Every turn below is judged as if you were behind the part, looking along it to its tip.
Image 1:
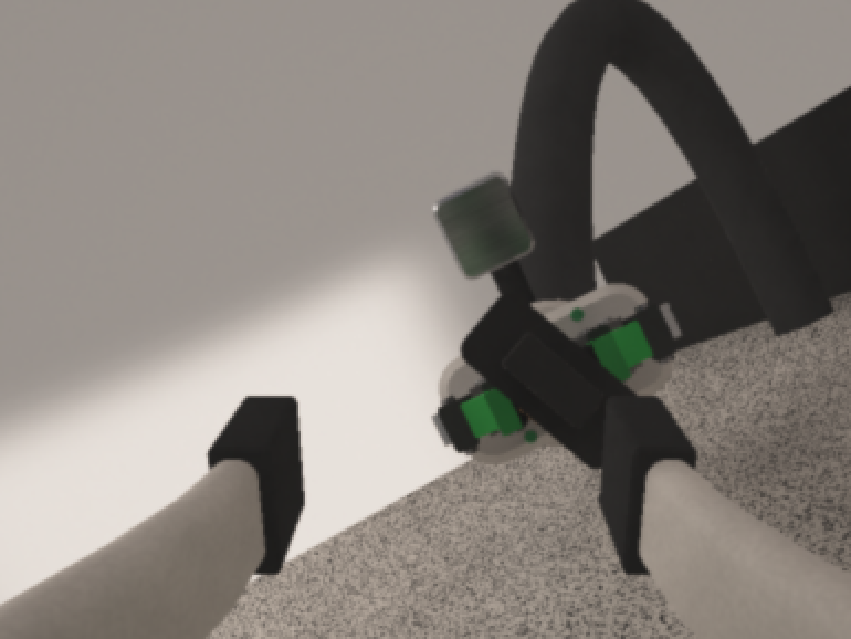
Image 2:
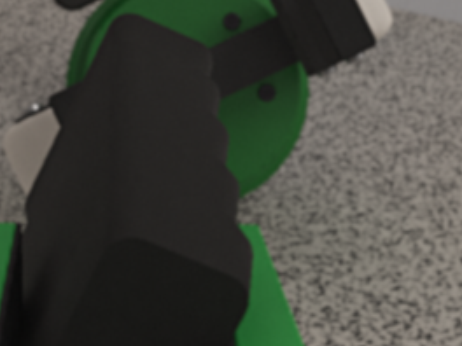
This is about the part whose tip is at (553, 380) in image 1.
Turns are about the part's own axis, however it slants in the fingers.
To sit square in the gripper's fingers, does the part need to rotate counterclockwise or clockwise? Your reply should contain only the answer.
counterclockwise
